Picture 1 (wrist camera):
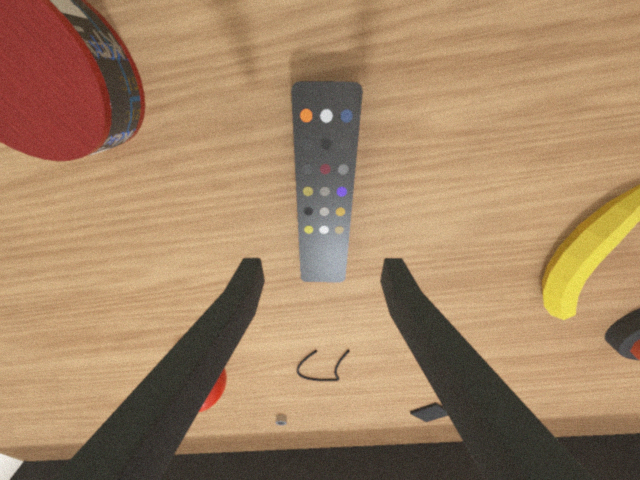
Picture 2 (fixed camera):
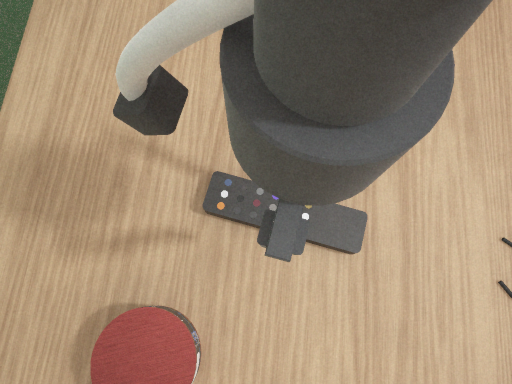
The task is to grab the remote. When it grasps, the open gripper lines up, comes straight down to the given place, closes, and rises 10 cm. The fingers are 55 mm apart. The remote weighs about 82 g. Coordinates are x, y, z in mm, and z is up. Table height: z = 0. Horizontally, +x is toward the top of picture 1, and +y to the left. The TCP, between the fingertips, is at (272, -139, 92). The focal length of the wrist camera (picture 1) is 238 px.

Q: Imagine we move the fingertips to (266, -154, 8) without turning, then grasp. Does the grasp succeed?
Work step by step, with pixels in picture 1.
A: Open fingertips: (306, 203) and (377, 203)
Their height above the table: 8 mm
Way in: a finger hits the remote at (305, 217).
Answer: No.
